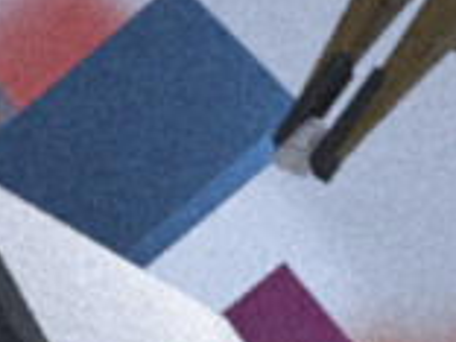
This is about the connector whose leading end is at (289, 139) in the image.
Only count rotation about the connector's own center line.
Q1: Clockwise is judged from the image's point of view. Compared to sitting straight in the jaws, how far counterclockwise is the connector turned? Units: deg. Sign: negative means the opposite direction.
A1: -17
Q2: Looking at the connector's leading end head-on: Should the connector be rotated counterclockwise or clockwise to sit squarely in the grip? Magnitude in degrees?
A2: counterclockwise, 17 degrees
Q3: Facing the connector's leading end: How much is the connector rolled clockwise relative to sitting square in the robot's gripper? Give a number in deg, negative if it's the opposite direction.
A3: 17
